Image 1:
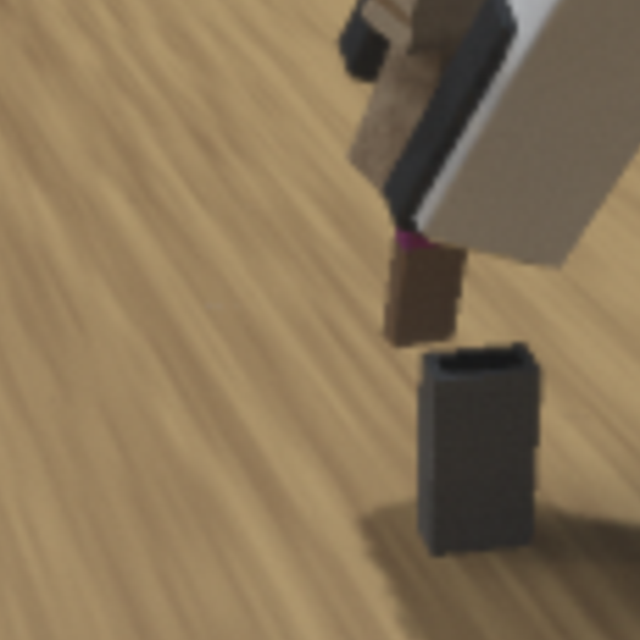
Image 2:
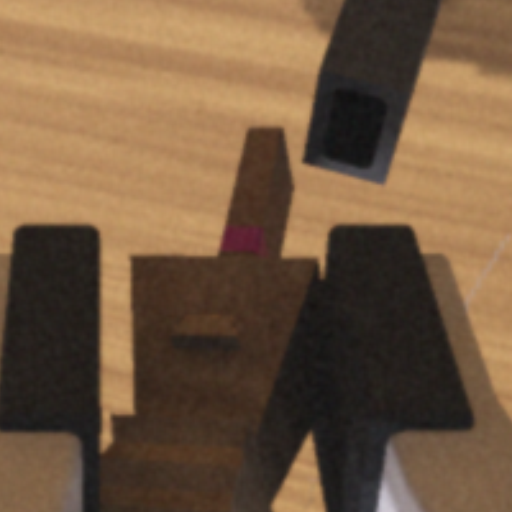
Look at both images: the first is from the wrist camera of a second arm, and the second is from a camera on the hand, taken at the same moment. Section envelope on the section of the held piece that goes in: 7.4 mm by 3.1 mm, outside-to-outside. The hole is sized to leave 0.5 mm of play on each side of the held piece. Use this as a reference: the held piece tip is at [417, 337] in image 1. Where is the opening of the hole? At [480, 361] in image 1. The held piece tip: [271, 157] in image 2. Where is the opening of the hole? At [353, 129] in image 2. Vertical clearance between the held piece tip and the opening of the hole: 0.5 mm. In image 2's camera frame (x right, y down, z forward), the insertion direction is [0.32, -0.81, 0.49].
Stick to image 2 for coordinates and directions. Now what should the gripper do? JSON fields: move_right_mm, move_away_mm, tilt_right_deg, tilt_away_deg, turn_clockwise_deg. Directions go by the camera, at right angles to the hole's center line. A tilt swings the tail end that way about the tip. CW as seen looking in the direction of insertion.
{"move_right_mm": 5.5, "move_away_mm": -5.9, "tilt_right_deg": -6, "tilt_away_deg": 6, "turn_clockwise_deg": 15}

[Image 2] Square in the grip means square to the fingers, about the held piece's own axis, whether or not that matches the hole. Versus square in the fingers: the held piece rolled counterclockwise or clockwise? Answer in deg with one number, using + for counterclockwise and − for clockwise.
13

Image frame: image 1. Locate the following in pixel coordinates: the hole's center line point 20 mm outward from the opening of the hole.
[488, 168]

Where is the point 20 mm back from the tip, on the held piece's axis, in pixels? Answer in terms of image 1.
[443, 154]

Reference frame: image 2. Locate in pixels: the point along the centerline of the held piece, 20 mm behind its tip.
[230, 346]

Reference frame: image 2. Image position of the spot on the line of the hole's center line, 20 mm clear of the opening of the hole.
[285, 331]

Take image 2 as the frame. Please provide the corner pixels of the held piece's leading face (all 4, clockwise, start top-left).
[247, 124], [284, 124], [295, 188], [260, 188]

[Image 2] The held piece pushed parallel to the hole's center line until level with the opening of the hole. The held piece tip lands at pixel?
[273, 152]

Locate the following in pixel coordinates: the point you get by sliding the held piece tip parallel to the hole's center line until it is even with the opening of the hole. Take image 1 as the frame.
[417, 342]
